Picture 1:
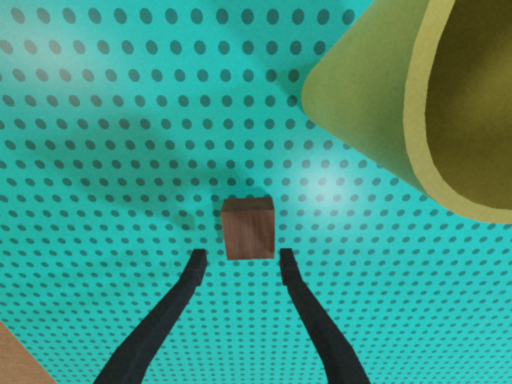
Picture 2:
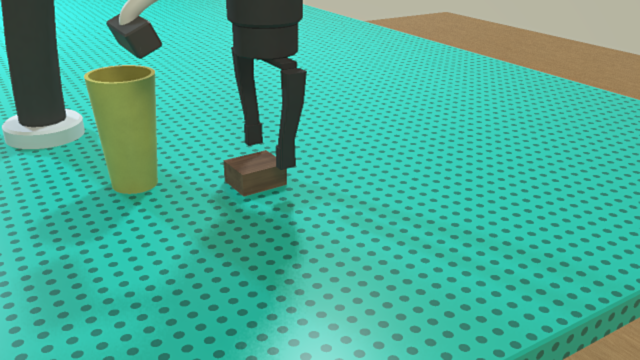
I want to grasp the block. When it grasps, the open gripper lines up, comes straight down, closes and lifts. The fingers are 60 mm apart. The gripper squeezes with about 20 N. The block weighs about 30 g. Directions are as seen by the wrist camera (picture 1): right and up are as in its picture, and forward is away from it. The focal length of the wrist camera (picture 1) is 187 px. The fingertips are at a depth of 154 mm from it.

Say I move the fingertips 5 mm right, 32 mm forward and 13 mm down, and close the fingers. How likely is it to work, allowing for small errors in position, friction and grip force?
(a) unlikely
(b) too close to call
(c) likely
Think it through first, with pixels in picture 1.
Open fingertips: [219, 258] and [279, 257]
Their height above the table: 6 mm
Way in: clear.
Between the pads: nothing. They close 6 mm to the side of it.
Answer: a

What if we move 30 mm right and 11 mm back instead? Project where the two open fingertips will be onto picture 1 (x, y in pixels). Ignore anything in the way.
[242, 260] and [320, 260]

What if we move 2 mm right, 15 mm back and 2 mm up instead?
[203, 260] and [284, 260]
